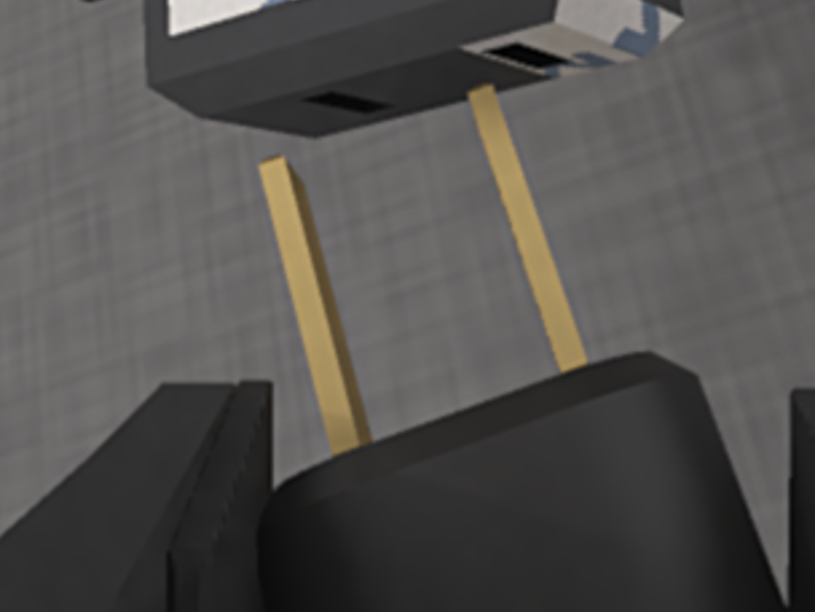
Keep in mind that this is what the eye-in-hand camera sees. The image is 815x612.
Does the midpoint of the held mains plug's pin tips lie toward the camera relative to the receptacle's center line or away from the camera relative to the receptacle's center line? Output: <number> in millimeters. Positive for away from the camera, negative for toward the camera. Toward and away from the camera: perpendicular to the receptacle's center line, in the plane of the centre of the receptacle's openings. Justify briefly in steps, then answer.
Tip at (382, 133), receptacle at (436, 80)
Gap along the axis ≈ 2.6 mm
Pushed straight in, it lands at (377, 90)
Its miss has a component of 3.4 px away from the camera
Scale that way ≈ 3.82 px/mm
Offset = 3.4 / 3.82 = 0.9 mm
So: 0.9
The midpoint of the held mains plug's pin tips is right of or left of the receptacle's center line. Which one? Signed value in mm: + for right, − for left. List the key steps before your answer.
Tip at (382, 133), receptacle at (436, 80)
Gap along the axis ≈ 2.6 mm
Pushed straight in, it lands at (377, 90)
Its miss has a component of 59.0 px left
Scale that way ≈ 16.55 px/mm
Offset = 59.0 / 16.55 = 3.6 mm
So: -3.6
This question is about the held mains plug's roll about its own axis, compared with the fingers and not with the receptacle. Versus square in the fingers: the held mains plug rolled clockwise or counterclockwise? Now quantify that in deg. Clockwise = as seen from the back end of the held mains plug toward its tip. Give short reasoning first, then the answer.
Across its tip, its midline runs from (268, 172) to (493, 94)
Square in the fingers, that would run from (267, 170) to (494, 97)
So it's rolled about 4° counterclockwise
So: Counterclockwise, 4 degrees
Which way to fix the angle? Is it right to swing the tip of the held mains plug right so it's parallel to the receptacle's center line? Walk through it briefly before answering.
Tip at (382, 133)
20 mm back along its center line: (486, 483)
If it were straight, that would be at (417, 501)
The difference has a component of 70.7 px right
At about 18.6 px/mm, that's 70.7 / 18.6 = 3.8 mm
Its back end leans asin(3.8 / 20) = 11° that way, so its tip points left
So: Yes
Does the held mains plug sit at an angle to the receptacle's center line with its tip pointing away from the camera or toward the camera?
Away
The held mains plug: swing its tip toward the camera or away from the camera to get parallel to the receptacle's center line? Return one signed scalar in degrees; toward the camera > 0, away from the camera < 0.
6
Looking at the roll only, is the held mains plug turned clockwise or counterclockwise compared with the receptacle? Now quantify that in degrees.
Clockwise, 27 degrees
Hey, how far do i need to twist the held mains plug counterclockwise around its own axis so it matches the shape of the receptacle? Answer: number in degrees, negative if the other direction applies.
27
